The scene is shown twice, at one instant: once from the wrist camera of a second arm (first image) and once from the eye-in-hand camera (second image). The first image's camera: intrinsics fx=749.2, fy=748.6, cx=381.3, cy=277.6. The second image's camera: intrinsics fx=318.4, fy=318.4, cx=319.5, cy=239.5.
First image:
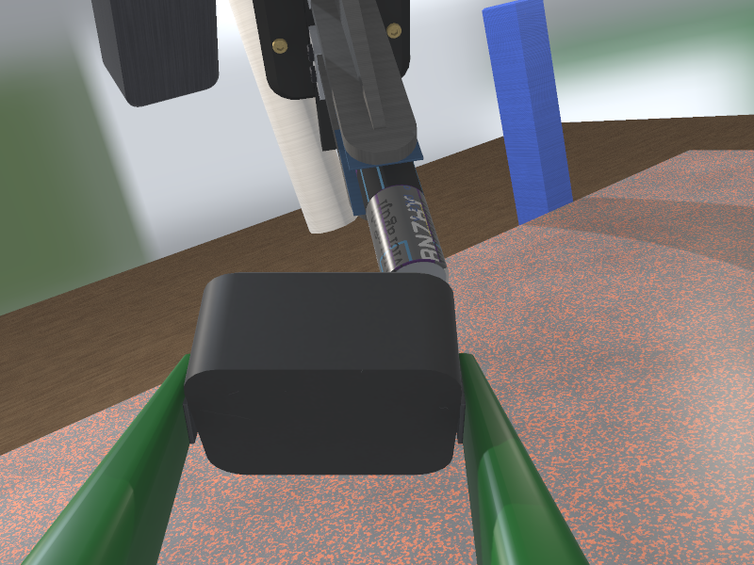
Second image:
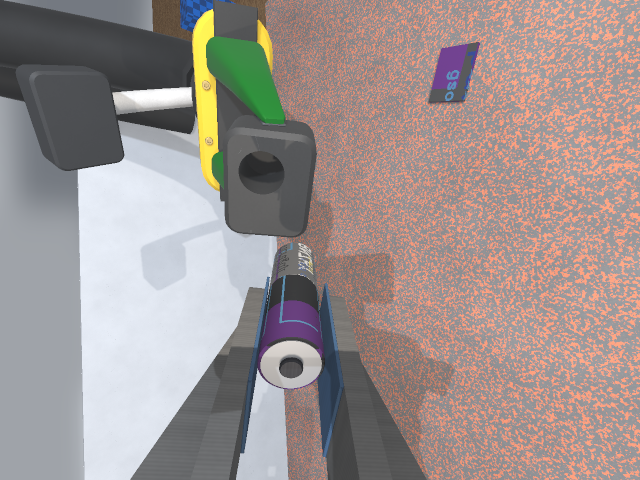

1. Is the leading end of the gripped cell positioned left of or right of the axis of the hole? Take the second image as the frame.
right

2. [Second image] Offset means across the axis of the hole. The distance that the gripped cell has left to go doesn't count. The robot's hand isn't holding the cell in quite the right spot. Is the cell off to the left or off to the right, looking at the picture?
It's off to the right.

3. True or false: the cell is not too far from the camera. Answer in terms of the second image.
False

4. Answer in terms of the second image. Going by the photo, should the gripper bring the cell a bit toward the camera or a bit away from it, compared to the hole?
A bit toward the camera, 23 mm.

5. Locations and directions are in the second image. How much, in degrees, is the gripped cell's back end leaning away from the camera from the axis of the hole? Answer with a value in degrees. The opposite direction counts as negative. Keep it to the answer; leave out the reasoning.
-10

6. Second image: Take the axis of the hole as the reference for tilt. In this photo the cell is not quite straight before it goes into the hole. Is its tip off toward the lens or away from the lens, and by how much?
Away from the lens, 10°

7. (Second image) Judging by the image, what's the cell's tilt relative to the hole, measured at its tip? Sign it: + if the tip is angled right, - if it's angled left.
2°

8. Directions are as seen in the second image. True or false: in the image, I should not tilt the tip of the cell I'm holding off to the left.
False
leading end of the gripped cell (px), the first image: (417, 282)
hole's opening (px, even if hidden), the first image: (296, 317)
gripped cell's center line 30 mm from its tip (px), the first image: (390, 188)
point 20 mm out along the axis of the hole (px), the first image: (304, 238)
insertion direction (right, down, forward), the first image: [0.00, 0.74, -0.67]
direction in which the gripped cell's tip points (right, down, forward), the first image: [0.18, 0.75, -0.63]
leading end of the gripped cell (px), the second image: (294, 260)
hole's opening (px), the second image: (261, 173)
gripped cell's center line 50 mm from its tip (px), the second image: (291, 365)
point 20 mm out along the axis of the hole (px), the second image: (256, 197)
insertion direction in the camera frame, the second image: [-0.07, -0.54, 0.84]
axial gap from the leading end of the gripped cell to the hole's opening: 2.1 cm
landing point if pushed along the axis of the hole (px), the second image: (294, 230)
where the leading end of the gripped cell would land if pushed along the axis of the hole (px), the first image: (420, 362)

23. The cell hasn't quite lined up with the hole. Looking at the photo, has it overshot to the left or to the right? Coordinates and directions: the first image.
It has overshot to the right.

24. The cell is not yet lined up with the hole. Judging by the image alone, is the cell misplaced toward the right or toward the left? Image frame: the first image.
Toward the right

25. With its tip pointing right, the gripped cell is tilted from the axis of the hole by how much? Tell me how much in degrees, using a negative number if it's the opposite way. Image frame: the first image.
11

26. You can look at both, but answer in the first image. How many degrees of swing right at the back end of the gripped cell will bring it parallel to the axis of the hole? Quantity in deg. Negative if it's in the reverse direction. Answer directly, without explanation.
11
